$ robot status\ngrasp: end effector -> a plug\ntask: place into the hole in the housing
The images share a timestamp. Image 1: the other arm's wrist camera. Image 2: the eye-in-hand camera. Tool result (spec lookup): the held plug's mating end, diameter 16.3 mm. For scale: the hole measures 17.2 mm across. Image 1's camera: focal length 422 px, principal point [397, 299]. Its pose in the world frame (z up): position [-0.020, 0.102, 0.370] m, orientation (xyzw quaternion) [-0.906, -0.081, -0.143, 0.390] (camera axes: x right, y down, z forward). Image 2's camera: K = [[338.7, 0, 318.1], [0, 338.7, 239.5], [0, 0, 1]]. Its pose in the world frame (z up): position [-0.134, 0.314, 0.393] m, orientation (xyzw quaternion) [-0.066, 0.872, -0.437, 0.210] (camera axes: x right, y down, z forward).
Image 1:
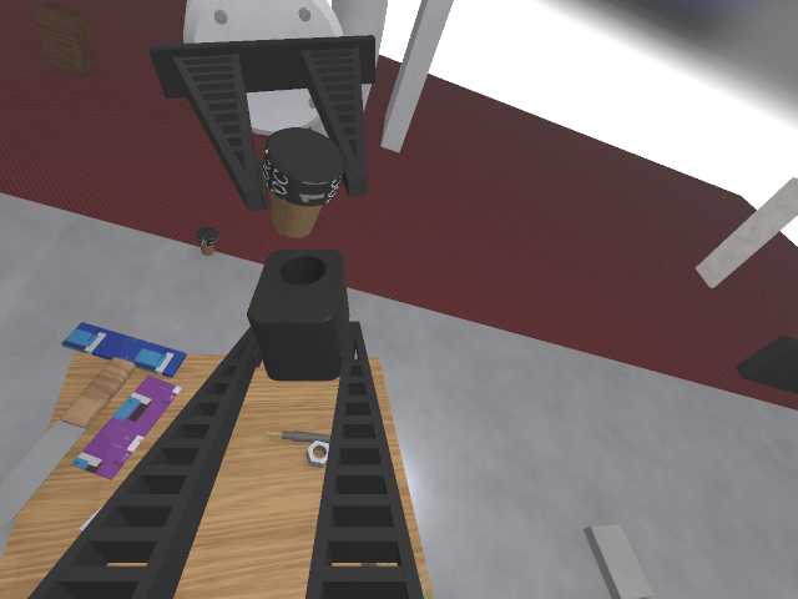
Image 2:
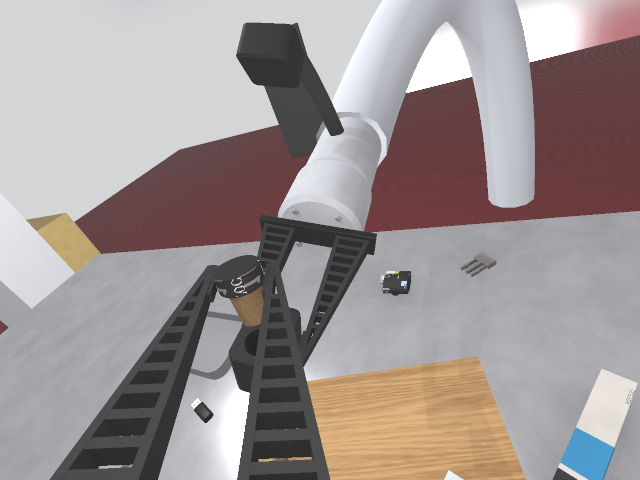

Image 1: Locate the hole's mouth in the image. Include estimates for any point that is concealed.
[303, 270]
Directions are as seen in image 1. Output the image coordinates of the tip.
[292, 222]
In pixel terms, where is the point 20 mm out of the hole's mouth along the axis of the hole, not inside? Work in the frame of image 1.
[294, 224]
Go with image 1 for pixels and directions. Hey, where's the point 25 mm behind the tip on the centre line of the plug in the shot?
[304, 164]
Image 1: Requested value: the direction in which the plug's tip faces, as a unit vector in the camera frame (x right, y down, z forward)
[-0.33, 0.53, 0.78]
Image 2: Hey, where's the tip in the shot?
[256, 317]
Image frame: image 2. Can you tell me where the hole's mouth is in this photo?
[260, 341]
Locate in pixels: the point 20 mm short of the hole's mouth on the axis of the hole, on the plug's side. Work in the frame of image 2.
[256, 318]
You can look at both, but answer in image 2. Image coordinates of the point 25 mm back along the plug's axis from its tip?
[238, 274]
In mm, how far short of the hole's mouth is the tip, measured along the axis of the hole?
21 mm
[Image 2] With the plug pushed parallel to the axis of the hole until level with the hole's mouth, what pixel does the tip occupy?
[261, 341]
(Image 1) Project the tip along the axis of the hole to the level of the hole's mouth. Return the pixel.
[302, 270]
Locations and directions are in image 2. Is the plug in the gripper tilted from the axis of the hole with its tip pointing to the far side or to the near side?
near side
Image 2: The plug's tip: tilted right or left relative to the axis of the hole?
right
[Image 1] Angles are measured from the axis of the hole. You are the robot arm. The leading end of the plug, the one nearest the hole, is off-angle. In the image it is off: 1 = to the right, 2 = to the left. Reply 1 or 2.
2
